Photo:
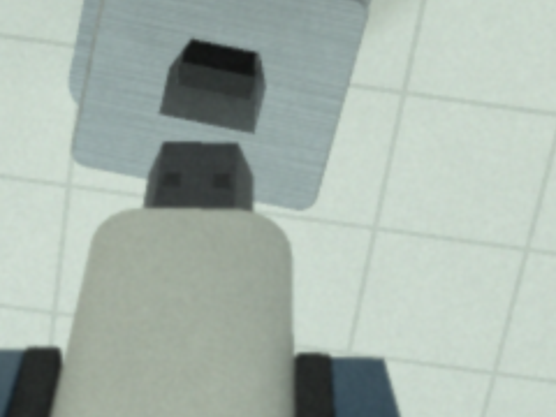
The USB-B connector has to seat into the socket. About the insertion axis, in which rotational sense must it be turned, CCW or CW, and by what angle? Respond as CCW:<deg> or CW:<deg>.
CW:12

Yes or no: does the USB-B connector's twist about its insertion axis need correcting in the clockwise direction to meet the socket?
Yes

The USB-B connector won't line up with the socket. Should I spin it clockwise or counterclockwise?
Spin it 12° clockwise.

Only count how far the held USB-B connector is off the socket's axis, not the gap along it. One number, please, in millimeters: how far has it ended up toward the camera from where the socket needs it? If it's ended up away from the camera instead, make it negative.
-1.2 mm
